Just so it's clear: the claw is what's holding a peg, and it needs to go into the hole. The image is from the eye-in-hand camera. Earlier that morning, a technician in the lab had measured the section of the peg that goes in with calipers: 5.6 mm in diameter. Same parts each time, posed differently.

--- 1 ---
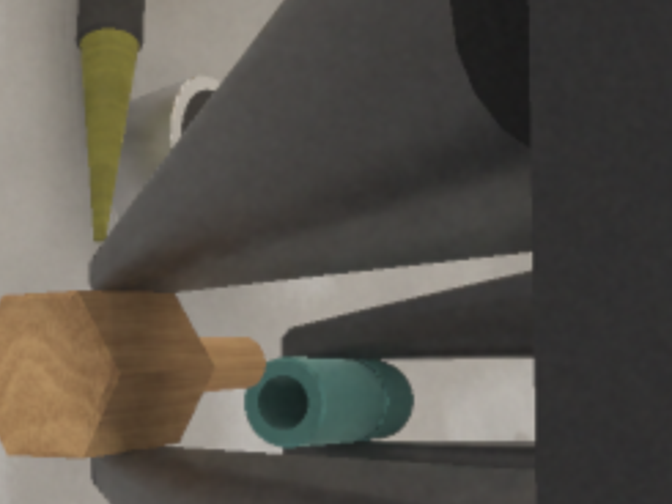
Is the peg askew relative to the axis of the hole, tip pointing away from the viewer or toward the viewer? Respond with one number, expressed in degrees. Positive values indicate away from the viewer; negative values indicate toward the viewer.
0
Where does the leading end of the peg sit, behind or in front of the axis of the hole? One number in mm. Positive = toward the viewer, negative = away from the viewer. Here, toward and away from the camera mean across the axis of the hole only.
-2.0
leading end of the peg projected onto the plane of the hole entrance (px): (266, 363)

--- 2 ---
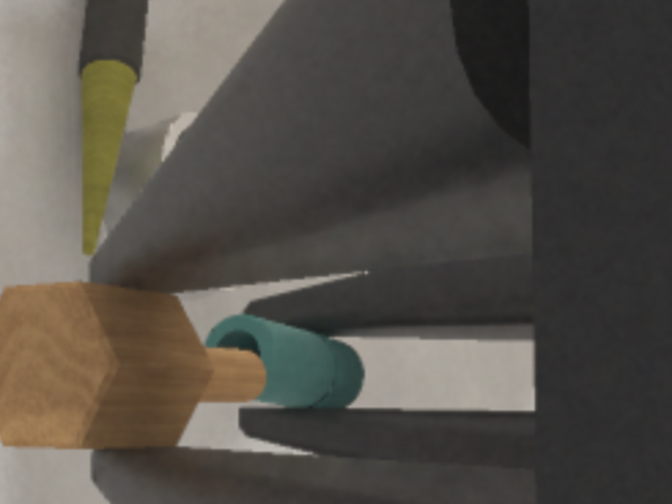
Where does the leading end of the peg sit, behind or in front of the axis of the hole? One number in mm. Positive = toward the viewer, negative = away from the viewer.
7.6
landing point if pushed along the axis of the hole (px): (290, 386)

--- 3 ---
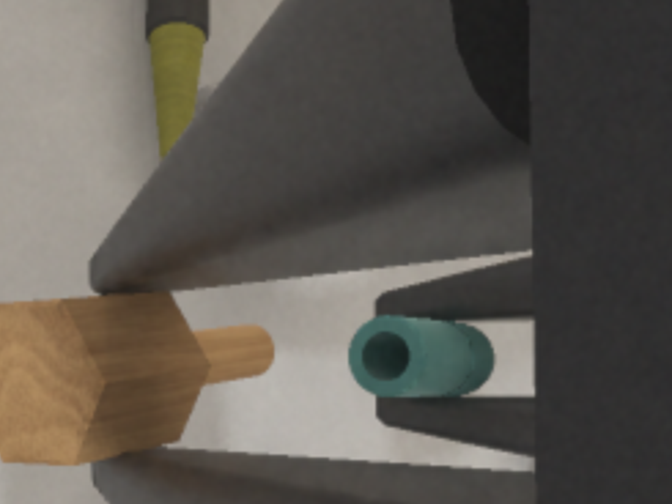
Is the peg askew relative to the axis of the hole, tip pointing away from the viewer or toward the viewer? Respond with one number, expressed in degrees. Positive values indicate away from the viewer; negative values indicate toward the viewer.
-4
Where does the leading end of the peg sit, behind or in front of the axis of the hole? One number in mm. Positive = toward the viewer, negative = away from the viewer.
-3.8
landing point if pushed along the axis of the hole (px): (355, 354)

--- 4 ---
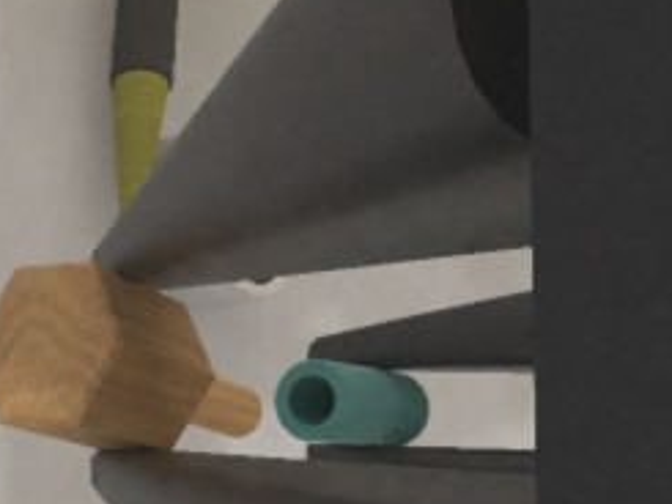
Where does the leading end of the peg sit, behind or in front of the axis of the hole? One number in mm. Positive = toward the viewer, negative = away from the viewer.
0.4
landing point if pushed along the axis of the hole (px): (312, 418)

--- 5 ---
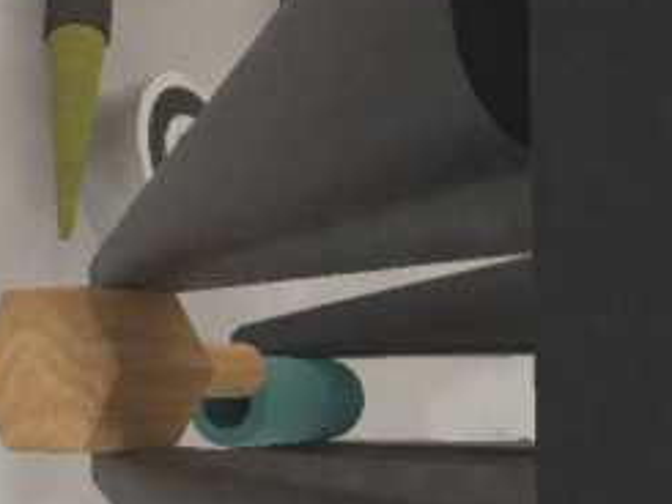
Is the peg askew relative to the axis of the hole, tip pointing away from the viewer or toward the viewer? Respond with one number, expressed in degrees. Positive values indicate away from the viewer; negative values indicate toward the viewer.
0
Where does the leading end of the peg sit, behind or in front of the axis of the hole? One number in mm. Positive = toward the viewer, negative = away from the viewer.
2.1
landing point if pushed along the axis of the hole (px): (242, 369)

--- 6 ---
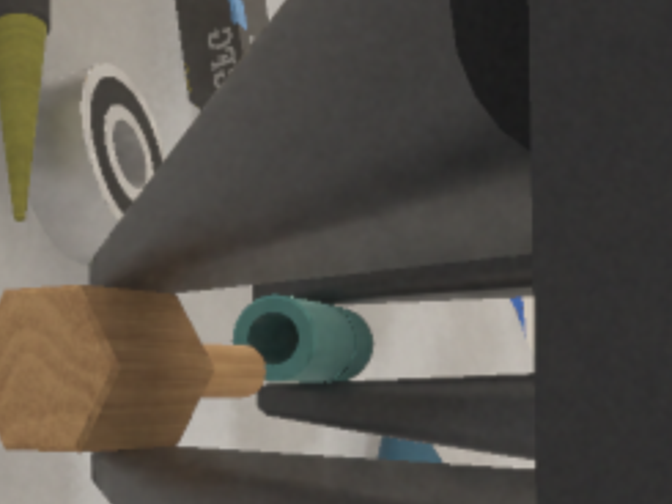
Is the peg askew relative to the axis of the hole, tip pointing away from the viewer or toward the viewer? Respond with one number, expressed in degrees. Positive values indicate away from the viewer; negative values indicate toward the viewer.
-8
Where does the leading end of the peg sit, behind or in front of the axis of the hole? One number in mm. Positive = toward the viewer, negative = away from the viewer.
0.0
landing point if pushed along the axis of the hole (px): (270, 372)

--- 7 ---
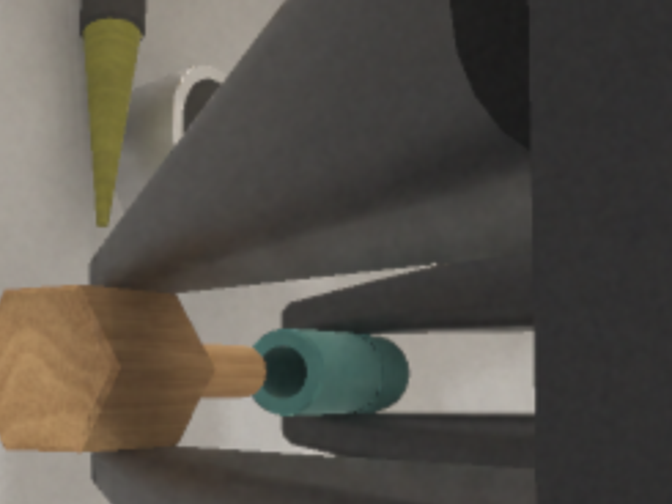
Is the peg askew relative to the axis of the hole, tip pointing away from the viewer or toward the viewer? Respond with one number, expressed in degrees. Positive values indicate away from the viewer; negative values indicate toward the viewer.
0
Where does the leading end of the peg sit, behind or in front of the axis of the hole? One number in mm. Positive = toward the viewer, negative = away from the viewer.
0.0
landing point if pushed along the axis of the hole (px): (282, 372)
